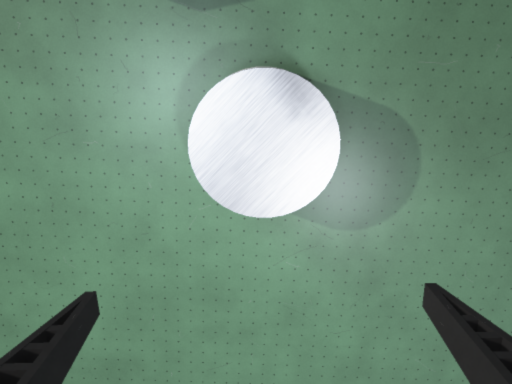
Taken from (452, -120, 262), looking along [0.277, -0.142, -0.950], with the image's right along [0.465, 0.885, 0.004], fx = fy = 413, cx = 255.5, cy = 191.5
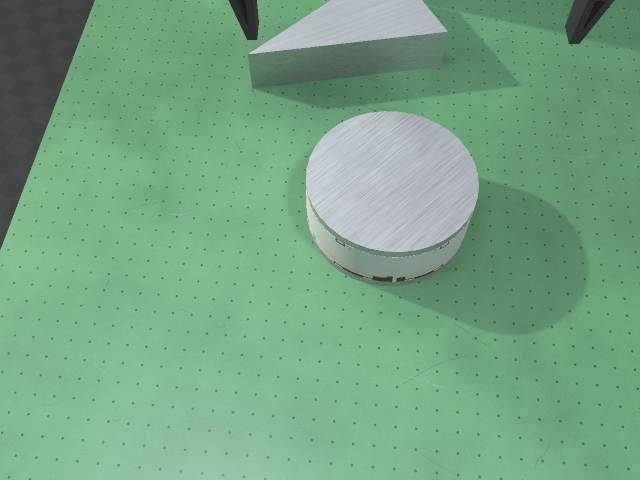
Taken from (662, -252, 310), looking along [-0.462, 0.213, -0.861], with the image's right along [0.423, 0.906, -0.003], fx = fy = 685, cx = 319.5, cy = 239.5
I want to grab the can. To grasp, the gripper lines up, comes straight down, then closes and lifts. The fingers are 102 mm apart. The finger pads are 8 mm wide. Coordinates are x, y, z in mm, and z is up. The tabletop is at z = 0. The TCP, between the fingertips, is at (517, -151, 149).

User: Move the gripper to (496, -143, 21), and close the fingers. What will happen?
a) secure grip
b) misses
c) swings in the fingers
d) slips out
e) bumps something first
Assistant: a
